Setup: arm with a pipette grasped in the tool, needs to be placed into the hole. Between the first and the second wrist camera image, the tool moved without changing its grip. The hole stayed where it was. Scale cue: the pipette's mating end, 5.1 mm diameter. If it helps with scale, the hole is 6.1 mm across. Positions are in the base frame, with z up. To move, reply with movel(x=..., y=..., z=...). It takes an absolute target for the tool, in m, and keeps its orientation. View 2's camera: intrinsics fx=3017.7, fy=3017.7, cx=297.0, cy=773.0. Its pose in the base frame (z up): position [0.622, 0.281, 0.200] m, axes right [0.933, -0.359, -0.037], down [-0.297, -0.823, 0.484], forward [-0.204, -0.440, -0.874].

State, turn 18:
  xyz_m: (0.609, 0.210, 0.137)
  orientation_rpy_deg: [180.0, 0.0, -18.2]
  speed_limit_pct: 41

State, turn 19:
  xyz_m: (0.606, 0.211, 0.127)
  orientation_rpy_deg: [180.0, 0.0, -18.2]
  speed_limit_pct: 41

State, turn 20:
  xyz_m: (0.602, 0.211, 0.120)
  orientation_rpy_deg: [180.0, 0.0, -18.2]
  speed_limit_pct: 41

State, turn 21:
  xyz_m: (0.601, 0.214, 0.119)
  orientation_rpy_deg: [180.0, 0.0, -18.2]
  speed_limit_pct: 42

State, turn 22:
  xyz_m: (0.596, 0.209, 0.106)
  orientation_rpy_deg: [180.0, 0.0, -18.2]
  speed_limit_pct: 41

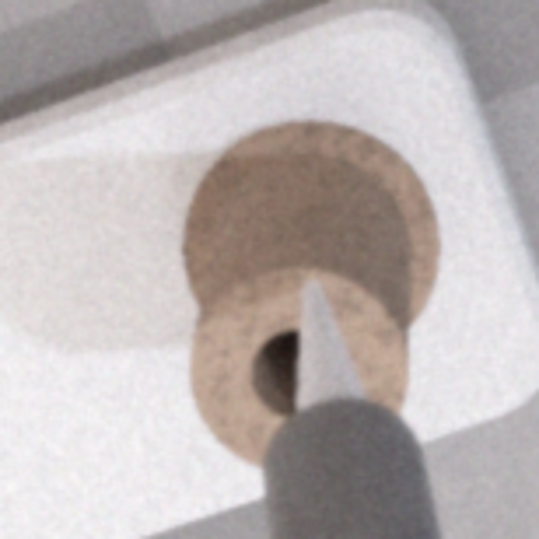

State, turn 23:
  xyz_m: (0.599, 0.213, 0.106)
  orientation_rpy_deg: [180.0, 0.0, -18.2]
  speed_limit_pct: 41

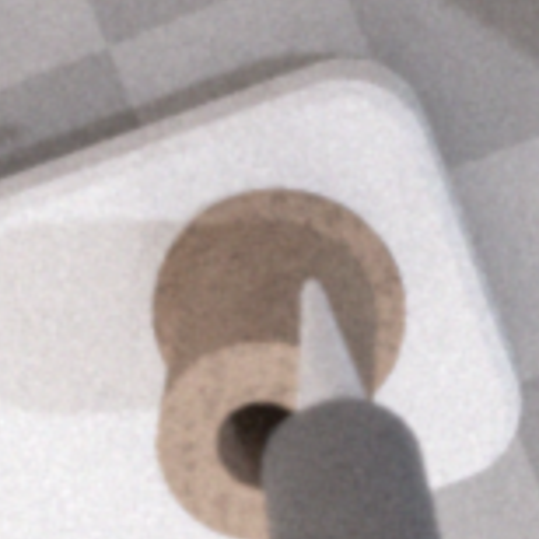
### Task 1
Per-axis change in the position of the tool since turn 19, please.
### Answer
(-0.007, 0.002, -0.021)
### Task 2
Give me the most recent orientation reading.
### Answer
[180.0, 0.0, -18.2]
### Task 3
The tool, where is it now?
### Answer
(0.599, 0.213, 0.106)
